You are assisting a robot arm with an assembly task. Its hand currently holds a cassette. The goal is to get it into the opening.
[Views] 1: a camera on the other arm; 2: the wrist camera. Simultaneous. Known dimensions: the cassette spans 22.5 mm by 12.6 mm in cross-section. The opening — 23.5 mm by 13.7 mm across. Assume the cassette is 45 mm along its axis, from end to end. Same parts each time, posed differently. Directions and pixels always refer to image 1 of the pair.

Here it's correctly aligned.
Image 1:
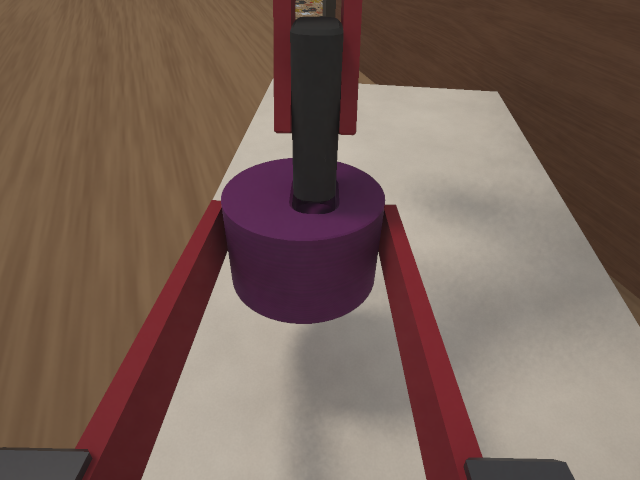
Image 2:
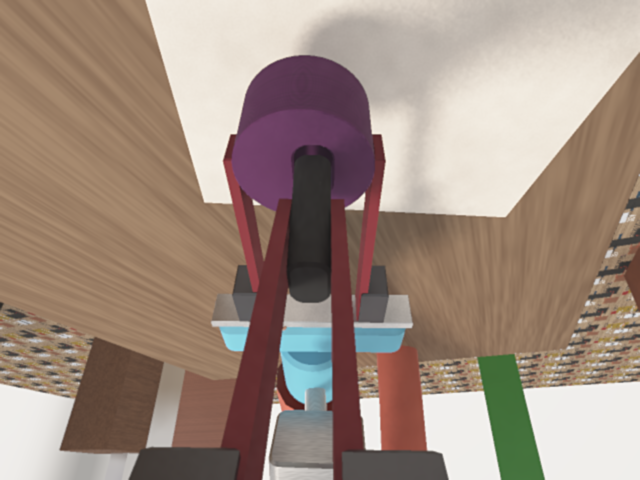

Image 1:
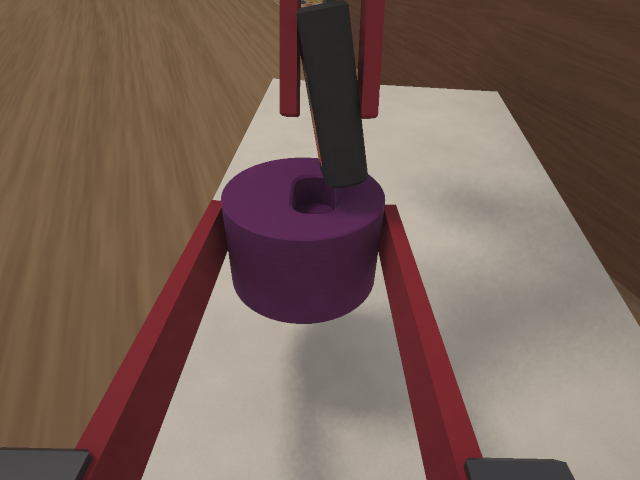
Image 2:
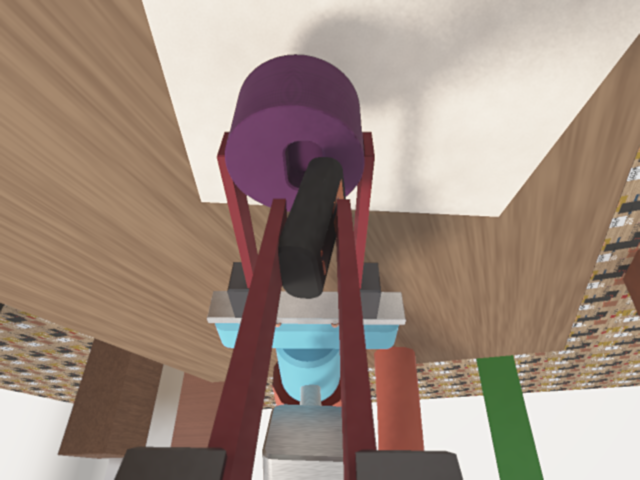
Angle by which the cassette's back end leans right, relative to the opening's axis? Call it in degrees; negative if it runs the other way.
-11
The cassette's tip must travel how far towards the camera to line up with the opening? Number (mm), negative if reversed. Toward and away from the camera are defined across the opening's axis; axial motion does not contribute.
-0.5
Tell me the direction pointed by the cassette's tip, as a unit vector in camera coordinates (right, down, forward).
[0.16, 0.86, 0.48]

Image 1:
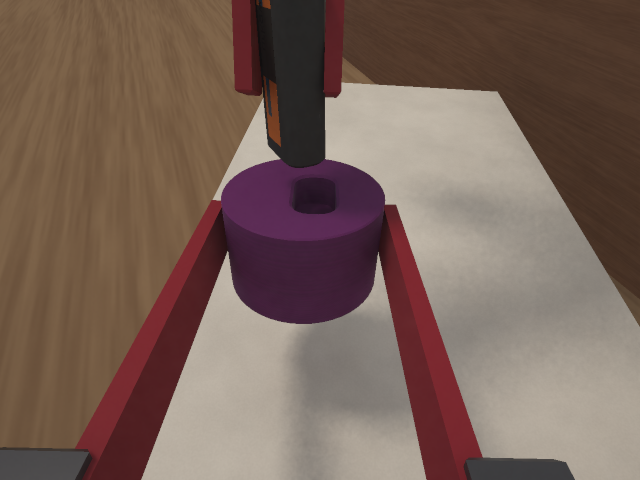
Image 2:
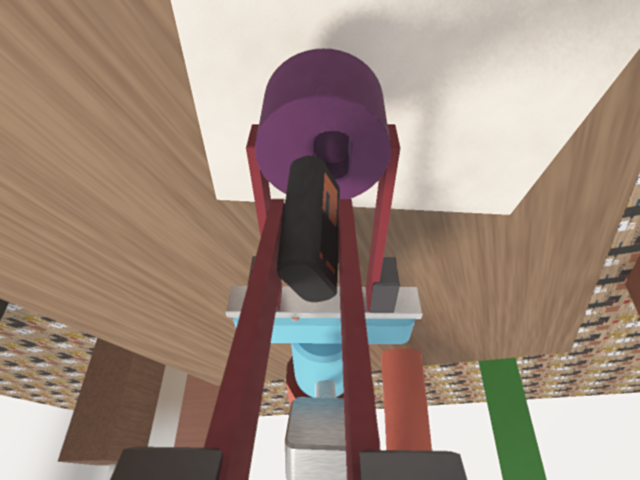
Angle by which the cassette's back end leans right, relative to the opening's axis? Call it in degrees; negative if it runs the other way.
-2
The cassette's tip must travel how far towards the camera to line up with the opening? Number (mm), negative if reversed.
1.7
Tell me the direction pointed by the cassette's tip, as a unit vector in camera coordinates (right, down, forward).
[0.01, 0.81, 0.59]

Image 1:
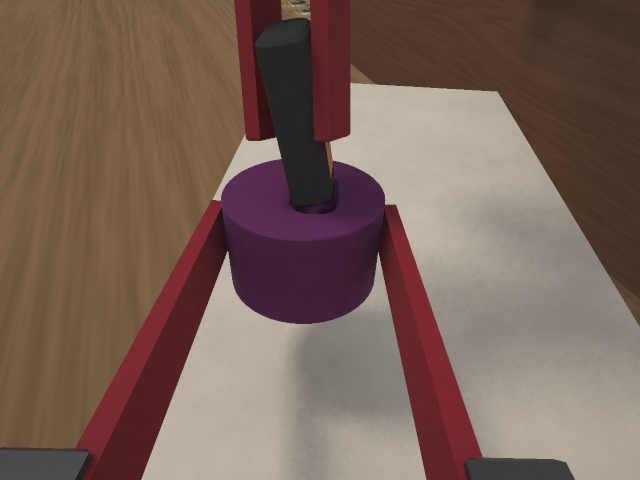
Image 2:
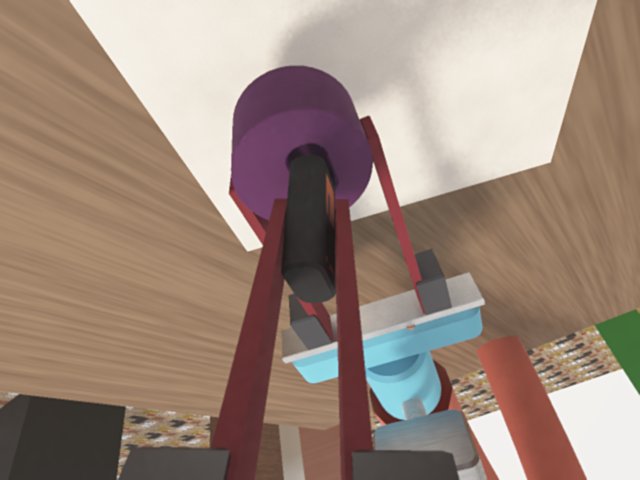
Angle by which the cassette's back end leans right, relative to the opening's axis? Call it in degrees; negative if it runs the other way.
-10
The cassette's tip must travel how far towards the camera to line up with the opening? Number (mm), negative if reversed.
-0.3
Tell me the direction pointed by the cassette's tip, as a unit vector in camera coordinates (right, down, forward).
[0.15, 0.76, 0.63]
